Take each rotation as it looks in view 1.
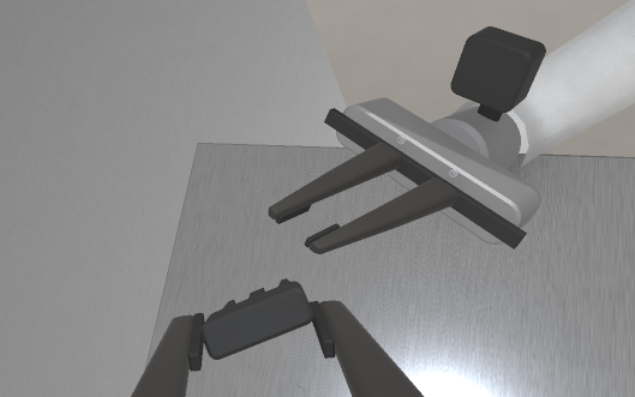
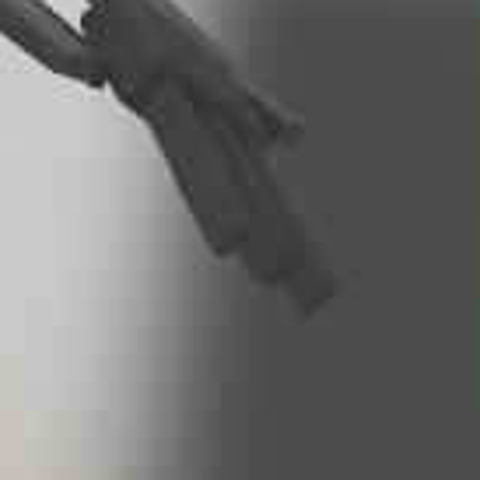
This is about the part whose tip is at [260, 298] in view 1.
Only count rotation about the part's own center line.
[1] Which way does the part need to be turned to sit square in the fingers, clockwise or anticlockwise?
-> Clockwise

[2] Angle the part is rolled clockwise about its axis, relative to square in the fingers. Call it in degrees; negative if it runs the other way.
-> -16
